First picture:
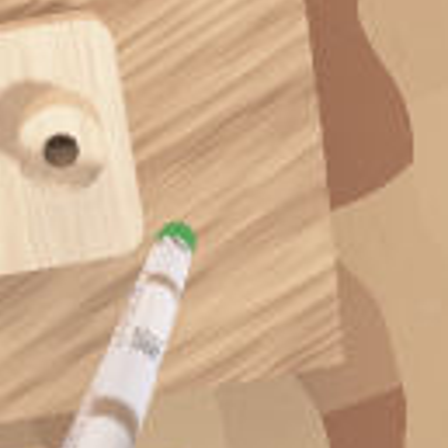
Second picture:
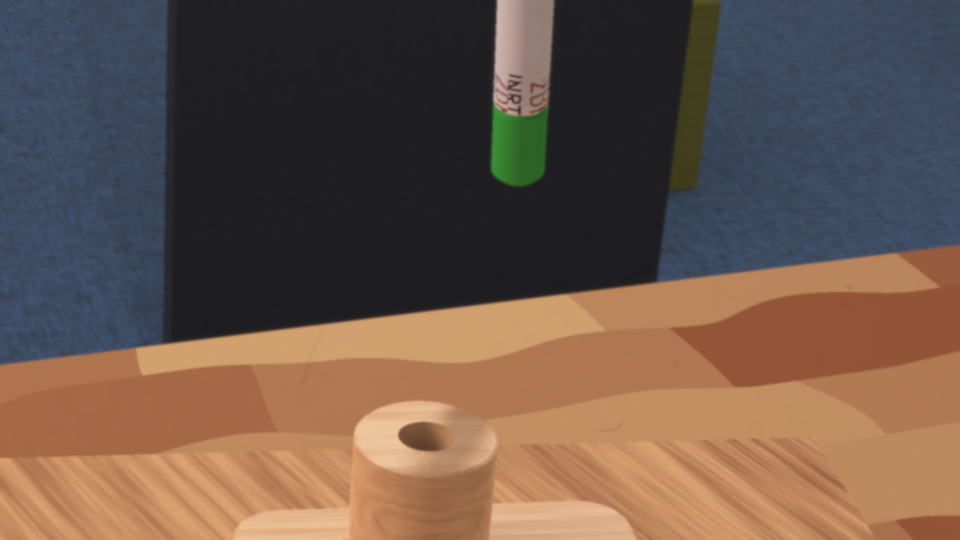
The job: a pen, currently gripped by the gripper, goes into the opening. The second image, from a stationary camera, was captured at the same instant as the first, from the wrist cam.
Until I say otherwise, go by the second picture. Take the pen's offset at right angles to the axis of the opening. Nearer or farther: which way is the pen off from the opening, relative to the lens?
Farther
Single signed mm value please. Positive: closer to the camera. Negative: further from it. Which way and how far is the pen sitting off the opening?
-24.8
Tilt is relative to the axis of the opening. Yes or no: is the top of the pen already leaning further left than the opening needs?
yes
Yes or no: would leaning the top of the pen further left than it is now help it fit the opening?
no
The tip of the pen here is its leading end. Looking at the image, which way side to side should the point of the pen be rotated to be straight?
Left
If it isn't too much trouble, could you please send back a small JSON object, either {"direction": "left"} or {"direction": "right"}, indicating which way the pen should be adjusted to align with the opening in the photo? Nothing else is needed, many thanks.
{"direction": "left"}
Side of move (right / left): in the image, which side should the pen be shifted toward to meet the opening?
Left
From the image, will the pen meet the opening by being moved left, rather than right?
Yes
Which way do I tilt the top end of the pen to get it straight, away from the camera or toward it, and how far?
Away from the camera, 12 degrees
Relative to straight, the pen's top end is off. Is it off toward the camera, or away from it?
toward
